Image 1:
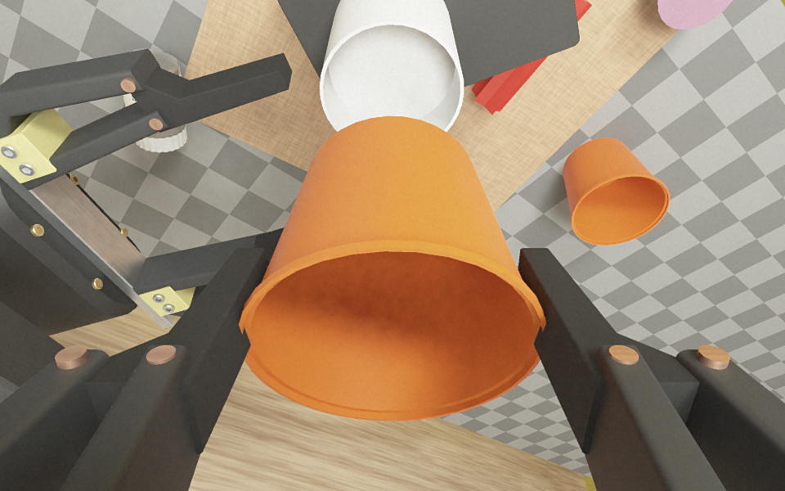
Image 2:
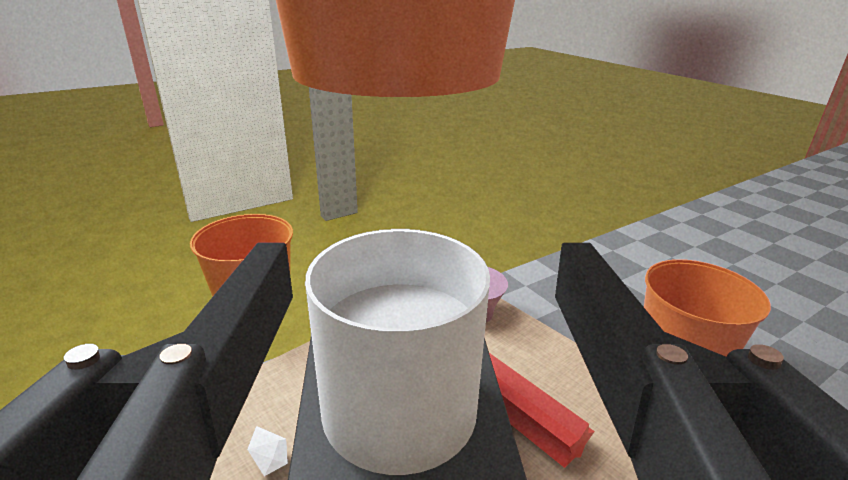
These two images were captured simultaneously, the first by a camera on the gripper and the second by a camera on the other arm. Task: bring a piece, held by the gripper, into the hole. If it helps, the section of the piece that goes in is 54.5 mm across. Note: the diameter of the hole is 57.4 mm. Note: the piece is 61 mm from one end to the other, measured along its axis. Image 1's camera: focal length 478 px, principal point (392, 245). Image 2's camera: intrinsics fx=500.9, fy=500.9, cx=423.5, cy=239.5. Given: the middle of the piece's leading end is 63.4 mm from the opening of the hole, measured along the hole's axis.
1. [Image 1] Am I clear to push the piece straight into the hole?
Yes. It's lined up and straight, so guide it straight in.
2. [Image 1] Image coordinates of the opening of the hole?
(391, 95)
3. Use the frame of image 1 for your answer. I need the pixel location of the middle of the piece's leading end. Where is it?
(391, 190)
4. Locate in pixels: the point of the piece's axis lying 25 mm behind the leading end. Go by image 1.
(392, 245)
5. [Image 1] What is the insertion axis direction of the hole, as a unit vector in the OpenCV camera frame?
[0.00, -0.71, 0.70]
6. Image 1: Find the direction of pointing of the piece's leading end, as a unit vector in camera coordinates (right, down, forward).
[0.00, -0.71, 0.71]
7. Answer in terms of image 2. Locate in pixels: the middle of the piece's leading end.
(397, 73)
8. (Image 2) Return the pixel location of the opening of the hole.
(398, 272)
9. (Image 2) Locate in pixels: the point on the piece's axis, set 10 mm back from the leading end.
(397, 33)
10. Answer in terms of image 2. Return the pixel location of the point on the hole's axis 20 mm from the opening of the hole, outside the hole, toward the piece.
(398, 218)
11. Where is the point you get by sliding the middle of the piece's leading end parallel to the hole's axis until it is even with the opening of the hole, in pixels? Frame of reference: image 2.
(398, 272)
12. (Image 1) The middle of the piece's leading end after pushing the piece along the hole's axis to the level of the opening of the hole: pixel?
(391, 95)
